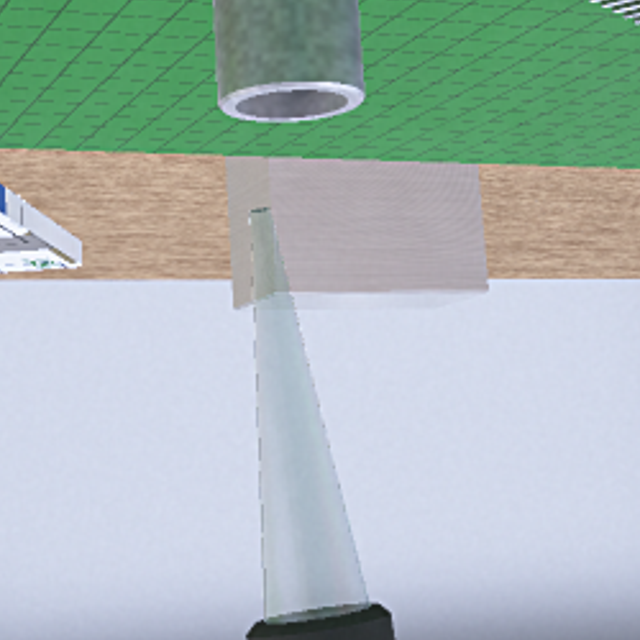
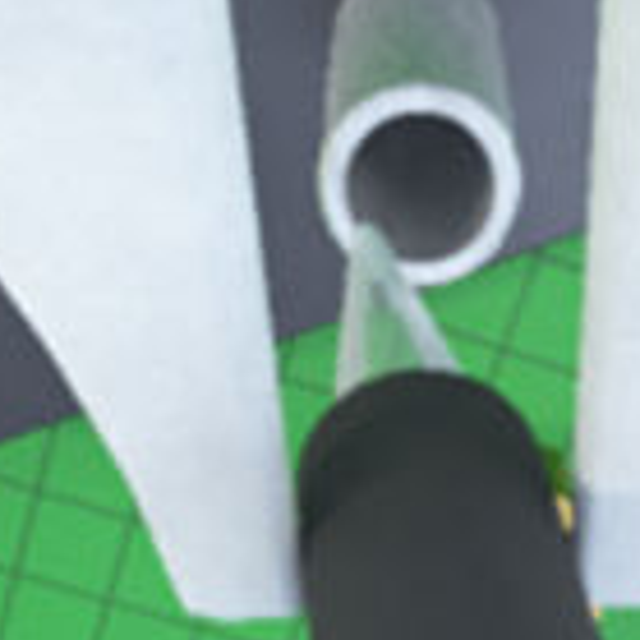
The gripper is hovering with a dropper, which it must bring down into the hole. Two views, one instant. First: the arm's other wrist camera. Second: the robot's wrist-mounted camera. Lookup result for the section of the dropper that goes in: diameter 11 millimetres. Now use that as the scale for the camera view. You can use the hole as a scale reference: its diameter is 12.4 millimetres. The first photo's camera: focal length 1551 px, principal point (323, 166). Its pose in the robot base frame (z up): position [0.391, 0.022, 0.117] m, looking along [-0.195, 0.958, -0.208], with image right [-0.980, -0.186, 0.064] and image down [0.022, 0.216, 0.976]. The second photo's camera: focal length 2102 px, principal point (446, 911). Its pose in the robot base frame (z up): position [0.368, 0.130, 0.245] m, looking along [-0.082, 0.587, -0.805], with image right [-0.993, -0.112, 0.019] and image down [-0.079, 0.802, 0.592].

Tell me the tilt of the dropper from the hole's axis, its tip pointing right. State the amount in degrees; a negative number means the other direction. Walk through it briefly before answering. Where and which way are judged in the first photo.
Tip at (259, 210)
30 mm back along its center line: (300, 492)
If it were straight, that would be at (276, 495)
The difference has a component of 24.2 px right
At about 9.68 px/mm, that's 24.2 / 9.68 = 2.5 mm
Its back end leans asin(2.5 / 30) = 5° that way, so its tip points left
Answer: -5

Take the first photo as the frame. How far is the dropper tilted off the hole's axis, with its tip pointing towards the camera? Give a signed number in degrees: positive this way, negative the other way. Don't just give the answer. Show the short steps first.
If it were straight, the dropper would be seen about 79° from end-on
It's seen about 80° from end-on
Its back end leans 80 - 79 = 1° farther from the camera, so its tip points closer to the camera
Answer: +1

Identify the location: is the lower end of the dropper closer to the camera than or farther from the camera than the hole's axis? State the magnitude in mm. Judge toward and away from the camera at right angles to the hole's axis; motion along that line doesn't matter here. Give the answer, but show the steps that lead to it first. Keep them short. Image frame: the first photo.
The first photo: tip at (259, 210), hole at (292, 104)
The second photo: tip at (366, 238), hole at (420, 189)
Let g be the gap along the axis, d the offset away from the first photo's camera, and s the offset to the right in the first photo
s ≈ -4.1 mm
In the first photo it looks 11.1 mm out along the axis: 0.97 g + 0.25 d = 11.1
In the second photo it looks 3.4 mm out along the axis: 0.3 g + 0.95 d - 0.03 s = 3.4
Solving: g = 11.5 mm, d = -0.2 mm
Answer: 0.2 mm closer

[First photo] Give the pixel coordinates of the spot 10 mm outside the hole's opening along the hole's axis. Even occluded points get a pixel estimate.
(297, 194)

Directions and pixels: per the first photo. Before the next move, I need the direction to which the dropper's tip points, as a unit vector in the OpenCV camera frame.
[-0.15, -0.97, 0.19]

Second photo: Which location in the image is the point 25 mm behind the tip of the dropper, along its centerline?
(394, 367)

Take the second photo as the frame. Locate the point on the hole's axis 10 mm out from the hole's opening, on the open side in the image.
(421, 230)

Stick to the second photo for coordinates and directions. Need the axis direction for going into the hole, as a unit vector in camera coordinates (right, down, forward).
[-0.02, -0.59, 0.81]

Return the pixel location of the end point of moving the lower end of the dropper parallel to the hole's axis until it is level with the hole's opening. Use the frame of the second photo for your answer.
(368, 190)

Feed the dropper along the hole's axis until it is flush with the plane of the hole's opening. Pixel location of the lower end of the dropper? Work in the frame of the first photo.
(254, 106)

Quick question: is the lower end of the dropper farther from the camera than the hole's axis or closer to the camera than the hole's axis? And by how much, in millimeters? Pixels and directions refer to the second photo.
0.2 mm farther

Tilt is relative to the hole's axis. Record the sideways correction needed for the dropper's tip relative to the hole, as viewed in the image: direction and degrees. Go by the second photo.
Right, 5°

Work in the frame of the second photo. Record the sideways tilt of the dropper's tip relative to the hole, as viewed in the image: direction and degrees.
Left, 5°
